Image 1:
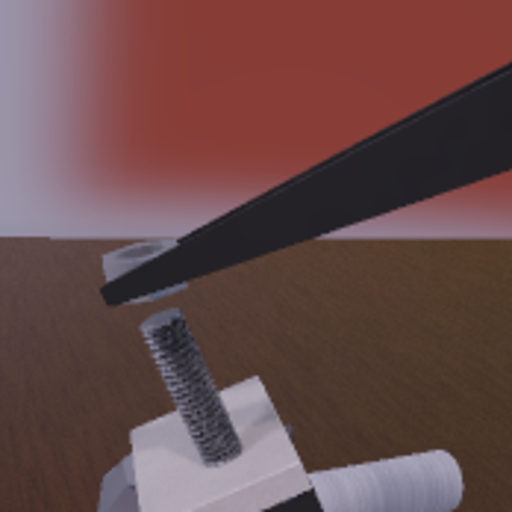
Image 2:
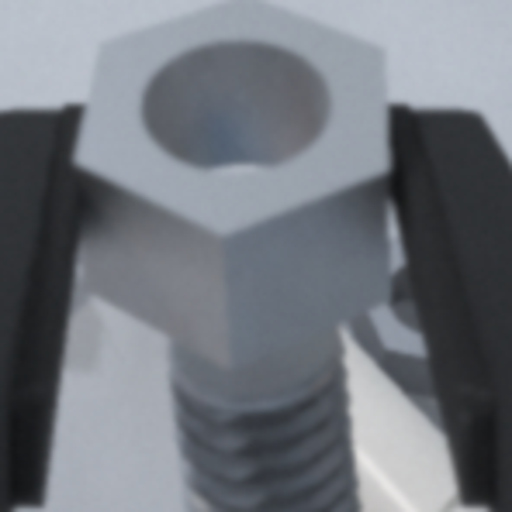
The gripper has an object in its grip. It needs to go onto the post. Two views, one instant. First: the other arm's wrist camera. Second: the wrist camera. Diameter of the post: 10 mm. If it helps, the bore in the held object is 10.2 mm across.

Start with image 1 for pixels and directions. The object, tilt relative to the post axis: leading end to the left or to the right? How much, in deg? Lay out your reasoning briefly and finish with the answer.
Leading end at x=148, y=290
10 mm back along its center line: x=138, y=244
If it were straight, that would be at x=129, y=247
The difference has a component of 9.2 px to the right
At about 4.83 px/mm, that's 9.2 / 4.83 = 1.9 mm
Its rear end leans asin(1.9 / 10) = 11° that way, so its leading end points to the left
Answer: left, 11 deg
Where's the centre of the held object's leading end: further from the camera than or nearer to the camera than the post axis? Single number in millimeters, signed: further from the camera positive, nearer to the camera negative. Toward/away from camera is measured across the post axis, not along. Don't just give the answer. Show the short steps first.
Image 1: leading end at x=148, y=290, post at x=160, y=317
Image 2: leading end at x=242, y=232, post at x=254, y=339
Let g be the gap along the axis, d the offset away from image 1's camera, and s the offset to the right in image 1
s ≈ 0.0 mm
In image 1 it looks 6.1 mm out along the axis: 0.97 g + 0.25 d = 6.1
In image 2 it looks 0.0 mm across the axis (right is positive): 0.91 d + 0.41 s = 0.0
Solving: g = 6.3 mm, d = 0.0 mm
Answer: 0.0
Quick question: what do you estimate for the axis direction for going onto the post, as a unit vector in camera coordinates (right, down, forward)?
[0.37, 0.90, 0.24]
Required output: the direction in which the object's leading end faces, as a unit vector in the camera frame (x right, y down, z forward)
[0.18, 0.95, 0.24]
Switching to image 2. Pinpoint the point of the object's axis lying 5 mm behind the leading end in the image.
x=238, y=157
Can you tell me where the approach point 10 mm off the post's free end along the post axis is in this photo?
x=234, y=168
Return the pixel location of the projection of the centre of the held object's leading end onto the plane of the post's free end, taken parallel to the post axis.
x=254, y=339
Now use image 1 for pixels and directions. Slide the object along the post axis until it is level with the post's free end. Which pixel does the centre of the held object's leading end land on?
x=160, y=317
